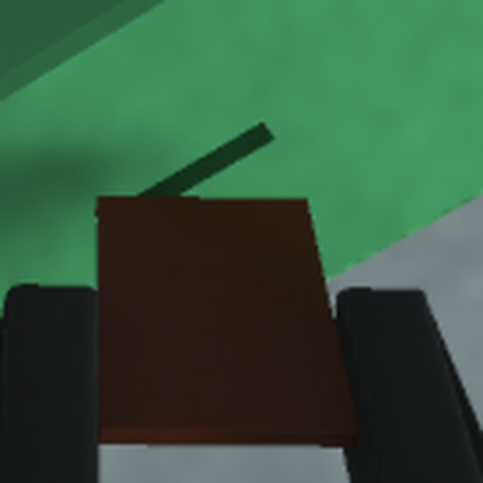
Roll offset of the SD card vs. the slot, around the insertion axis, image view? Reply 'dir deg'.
cw 35

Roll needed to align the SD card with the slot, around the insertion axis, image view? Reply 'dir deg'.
ccw 35

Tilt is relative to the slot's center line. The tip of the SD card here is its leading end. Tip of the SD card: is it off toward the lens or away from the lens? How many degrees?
Toward the lens, 7°

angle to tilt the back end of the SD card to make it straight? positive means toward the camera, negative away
+7°

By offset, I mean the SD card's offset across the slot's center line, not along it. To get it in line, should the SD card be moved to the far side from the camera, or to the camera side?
To the far side from the camera, 5 mm.

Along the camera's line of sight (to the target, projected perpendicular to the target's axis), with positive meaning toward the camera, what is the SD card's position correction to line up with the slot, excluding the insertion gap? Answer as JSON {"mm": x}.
{"mm": -5}

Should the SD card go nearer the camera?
No

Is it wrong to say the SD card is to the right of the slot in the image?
No
